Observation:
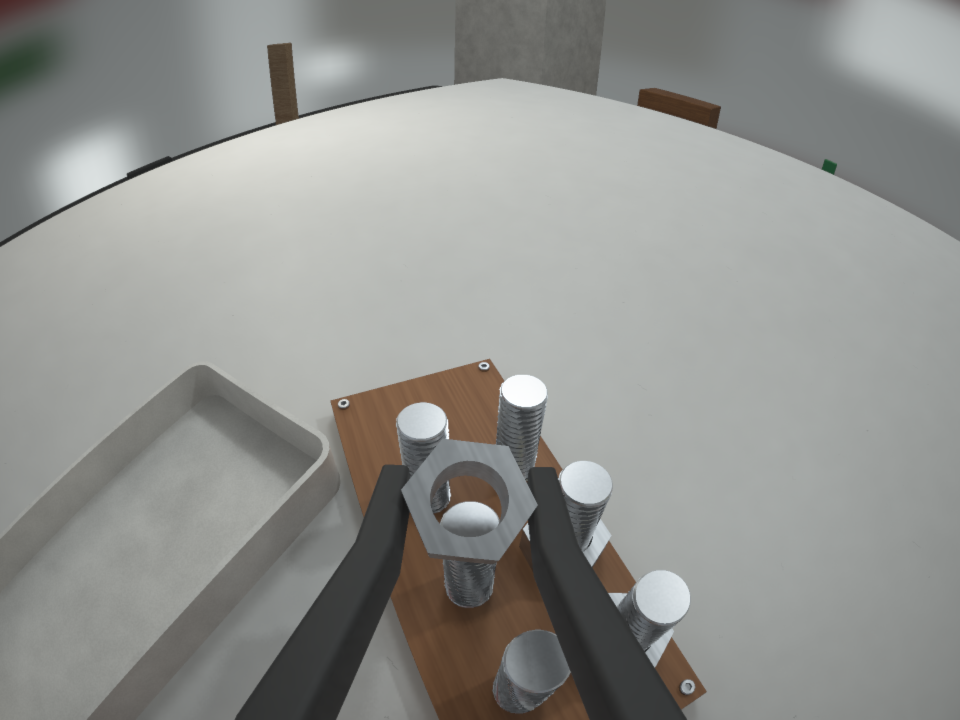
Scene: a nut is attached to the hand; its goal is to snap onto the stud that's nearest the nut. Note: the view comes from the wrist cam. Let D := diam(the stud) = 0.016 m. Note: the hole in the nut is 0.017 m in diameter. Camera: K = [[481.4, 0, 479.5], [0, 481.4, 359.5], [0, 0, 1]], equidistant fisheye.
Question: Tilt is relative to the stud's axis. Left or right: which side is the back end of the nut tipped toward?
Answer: Right
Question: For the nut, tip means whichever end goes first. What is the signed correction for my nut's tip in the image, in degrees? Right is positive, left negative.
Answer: 3°
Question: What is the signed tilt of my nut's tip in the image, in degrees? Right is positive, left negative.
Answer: -3°
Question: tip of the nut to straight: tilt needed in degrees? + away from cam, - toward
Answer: -20°
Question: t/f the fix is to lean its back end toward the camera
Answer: false
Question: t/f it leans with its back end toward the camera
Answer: true
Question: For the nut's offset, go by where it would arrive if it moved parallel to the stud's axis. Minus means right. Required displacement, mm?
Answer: -1.2 mm
